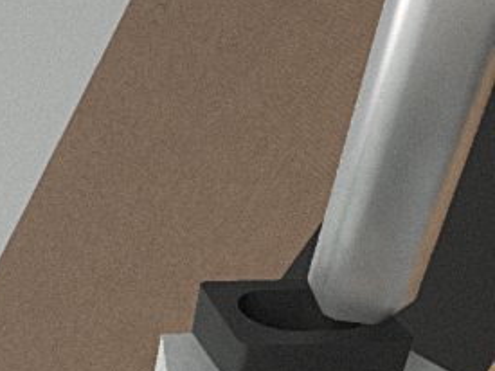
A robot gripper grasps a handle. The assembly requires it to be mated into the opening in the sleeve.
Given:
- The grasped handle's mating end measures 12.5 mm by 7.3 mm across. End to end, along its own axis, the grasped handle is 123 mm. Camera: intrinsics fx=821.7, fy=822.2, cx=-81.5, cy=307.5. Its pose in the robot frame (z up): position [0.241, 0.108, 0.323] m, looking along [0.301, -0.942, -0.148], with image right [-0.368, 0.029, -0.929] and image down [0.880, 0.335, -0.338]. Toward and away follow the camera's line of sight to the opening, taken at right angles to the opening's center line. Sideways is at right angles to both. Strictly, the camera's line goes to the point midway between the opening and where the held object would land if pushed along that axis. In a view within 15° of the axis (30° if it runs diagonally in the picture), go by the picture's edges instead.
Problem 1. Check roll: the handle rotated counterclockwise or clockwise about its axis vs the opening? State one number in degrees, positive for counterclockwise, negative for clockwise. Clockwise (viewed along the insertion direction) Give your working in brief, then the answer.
Across its leading end, its midline runs from (321, 309) to (383, 316)
Matched to the opening, that would run from (323, 313) to (380, 312)
So it's rolled about 17° clockwise
Answer: -17

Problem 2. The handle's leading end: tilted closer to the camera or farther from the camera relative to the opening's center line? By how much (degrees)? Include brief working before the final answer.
If it were straight, the handle would be seen about 63° from end-on
It's seen about 61° from end-on
Its tail end leans 63 - 61 = 2° closer to the camera, so its leading end points farther from the camera
Answer: 2° farther

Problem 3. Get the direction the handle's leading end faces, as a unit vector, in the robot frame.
[0.90, -0.22, -0.38]

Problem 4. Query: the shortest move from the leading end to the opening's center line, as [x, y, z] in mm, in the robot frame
[2.0, -1.8, 5.5]

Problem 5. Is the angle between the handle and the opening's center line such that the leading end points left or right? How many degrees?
1° left

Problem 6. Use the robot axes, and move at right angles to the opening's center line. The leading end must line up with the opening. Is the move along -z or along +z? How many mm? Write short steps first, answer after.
Move right ≈ -6.0 mm, along [-0.24, 0.51, -0.82]
Move farther from the camera ≈ -1.5 mm, along [-0.34, -0.84, -0.42]
z: -6.0 × -0.82 + -1.5 × -0.42 = 5.6 mm
Answer: 5.6 mm +z

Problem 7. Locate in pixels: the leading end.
(352, 313)

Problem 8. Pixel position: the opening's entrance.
(300, 309)

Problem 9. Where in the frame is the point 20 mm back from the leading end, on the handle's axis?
(398, 168)

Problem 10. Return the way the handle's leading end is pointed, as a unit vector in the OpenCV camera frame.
[0.01, 0.84, 0.54]

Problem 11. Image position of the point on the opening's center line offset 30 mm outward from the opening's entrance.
(358, 79)

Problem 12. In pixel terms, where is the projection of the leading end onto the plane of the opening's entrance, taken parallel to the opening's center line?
(351, 314)
